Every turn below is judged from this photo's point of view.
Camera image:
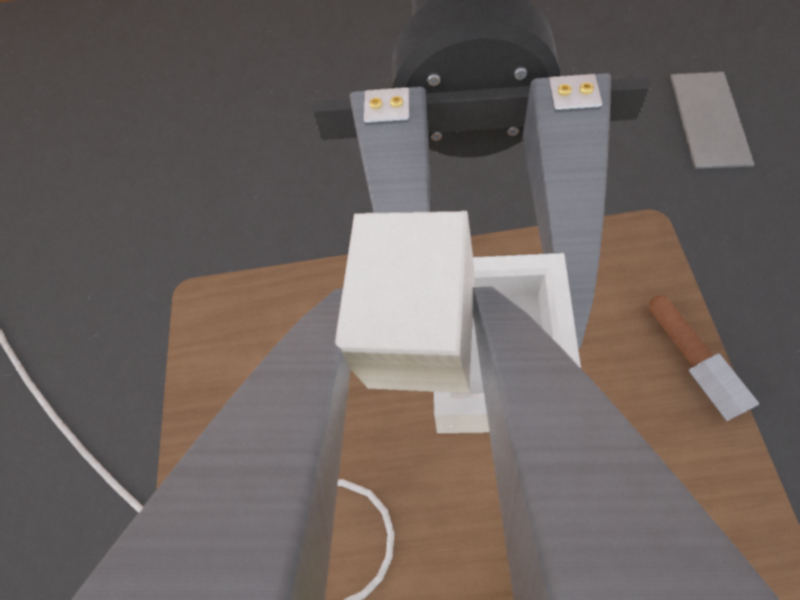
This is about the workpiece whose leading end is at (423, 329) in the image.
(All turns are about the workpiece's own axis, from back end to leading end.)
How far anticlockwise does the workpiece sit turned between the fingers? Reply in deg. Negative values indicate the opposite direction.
-6

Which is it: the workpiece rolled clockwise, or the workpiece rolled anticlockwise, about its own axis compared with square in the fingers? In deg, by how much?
Clockwise, 6°
